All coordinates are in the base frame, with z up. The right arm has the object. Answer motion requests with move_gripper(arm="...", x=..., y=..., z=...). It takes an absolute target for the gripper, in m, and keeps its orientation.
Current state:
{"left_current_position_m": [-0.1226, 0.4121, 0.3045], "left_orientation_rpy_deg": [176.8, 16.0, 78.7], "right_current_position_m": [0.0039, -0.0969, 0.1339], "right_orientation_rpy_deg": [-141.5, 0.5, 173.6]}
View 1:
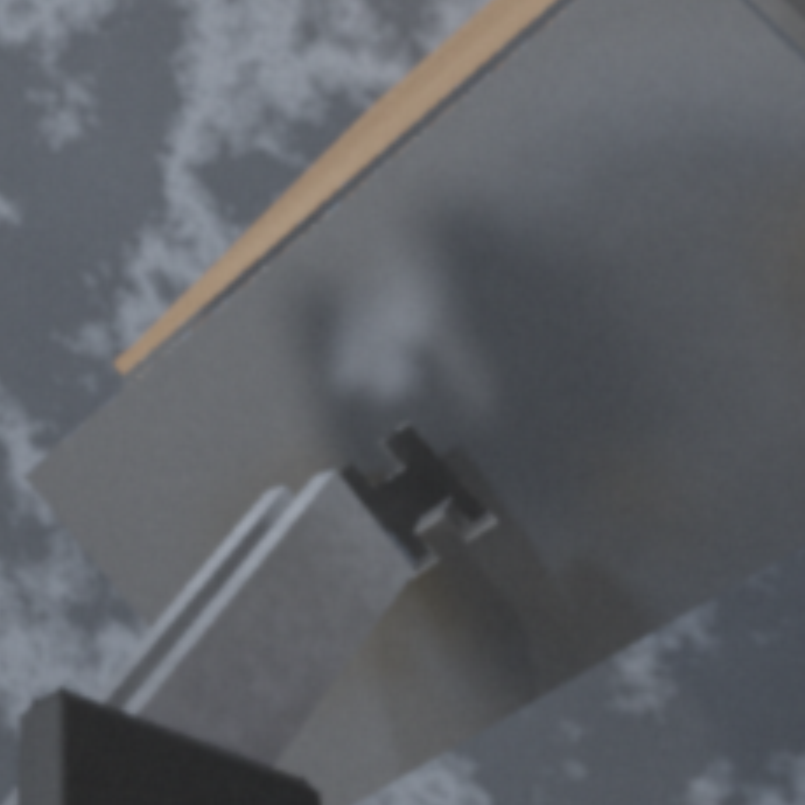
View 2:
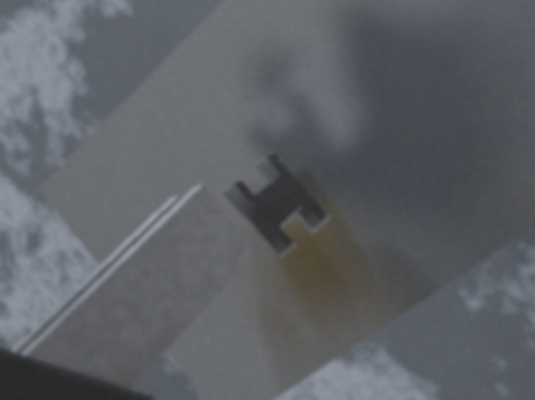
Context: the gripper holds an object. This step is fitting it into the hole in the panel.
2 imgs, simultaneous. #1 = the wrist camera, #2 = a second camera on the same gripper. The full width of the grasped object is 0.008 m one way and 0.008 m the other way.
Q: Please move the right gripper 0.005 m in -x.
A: move_gripper(arm="right", x=-0.0011, y=-0.0969, z=0.1339)
